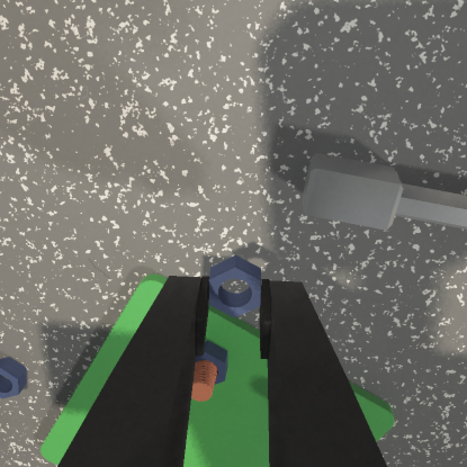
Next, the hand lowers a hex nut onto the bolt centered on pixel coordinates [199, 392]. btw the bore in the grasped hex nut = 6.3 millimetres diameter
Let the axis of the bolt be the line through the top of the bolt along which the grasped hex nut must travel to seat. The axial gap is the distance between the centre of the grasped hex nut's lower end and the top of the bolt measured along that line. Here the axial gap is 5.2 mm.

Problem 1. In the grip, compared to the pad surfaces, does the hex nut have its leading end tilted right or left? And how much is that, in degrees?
0°

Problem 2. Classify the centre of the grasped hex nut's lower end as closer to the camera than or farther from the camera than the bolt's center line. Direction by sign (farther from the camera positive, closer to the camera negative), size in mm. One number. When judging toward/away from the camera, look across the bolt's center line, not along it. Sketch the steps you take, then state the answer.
Leading end at [235, 279], bolt at [199, 392]
Gap along the axis ≈ 5.2 mm
Pushed straight on, it lands at [238, 266]
Its miss has a component of 131.3 px closer to the camera
Scale that way ≈ 3.72 px/mm
Offset = 131.3 / 3.72 = 35.3 mm
So: -35.3

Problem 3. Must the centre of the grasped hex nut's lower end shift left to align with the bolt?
Yes

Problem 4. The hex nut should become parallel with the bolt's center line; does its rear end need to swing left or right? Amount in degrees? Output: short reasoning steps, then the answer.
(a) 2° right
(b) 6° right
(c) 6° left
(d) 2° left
Leading end at [235, 279]
10 mm back along its center line: [234, 308]
If it were straight, that would be at [228, 307]
The difference has a component of 5.5 px right
At about 5.6 px/mm, that's 5.5 / 5.6 = 1.0 mm
Its rear end leans asin(1.0 / 10) = 6° that way, so its leading end points left
So: c

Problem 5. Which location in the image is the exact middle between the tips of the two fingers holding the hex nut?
[234, 294]

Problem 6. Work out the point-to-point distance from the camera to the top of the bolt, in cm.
13.4 cm
